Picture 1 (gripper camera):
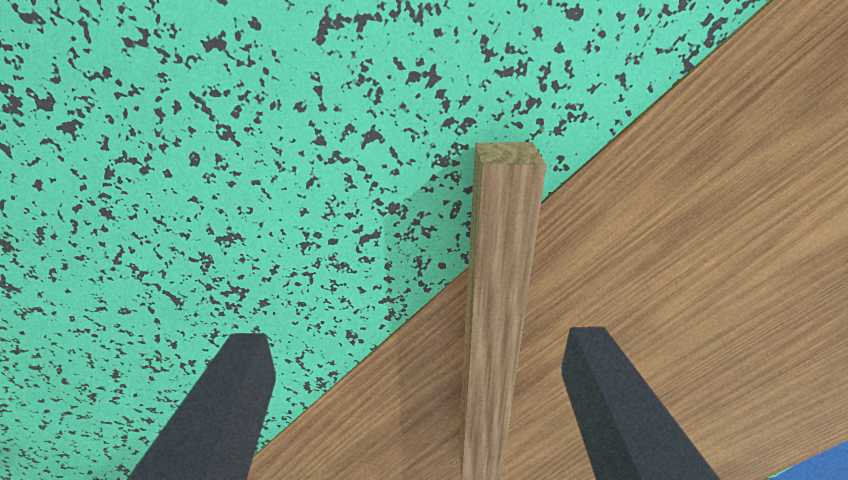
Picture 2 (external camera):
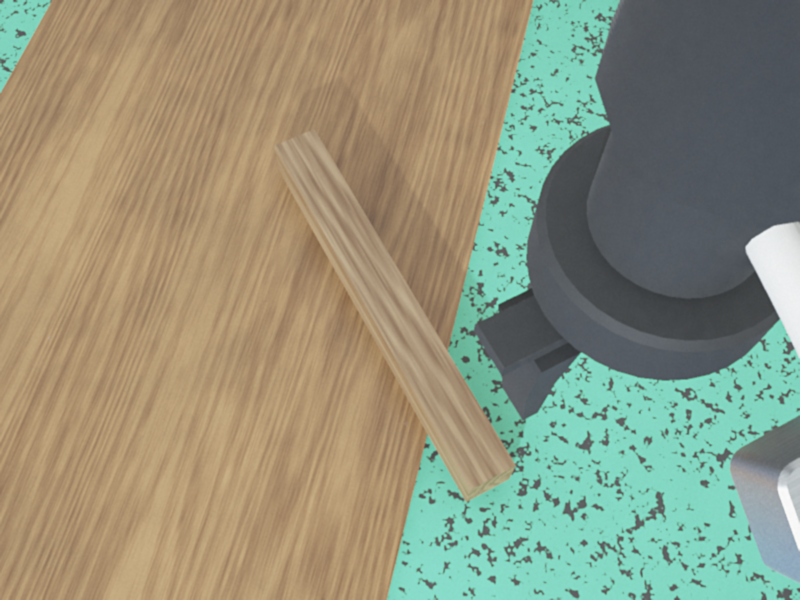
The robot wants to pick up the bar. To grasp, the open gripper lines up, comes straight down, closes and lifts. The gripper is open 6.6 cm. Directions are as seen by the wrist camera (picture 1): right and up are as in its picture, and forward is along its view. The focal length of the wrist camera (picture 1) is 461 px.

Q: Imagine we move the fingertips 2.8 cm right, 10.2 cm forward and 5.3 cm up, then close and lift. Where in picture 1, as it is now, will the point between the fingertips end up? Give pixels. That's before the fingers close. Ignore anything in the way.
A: [485, 176]

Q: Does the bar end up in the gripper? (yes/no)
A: yes

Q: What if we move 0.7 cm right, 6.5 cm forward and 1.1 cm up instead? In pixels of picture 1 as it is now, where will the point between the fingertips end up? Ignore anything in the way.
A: [440, 278]

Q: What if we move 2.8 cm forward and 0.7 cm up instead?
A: [420, 303]

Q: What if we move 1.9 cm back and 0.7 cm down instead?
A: [417, 414]

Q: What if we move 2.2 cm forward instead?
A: [419, 331]

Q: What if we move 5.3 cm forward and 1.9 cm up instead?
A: [420, 257]

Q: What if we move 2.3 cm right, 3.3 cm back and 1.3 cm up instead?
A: [567, 317]

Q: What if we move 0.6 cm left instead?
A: [393, 351]

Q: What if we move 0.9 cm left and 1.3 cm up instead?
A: [376, 294]
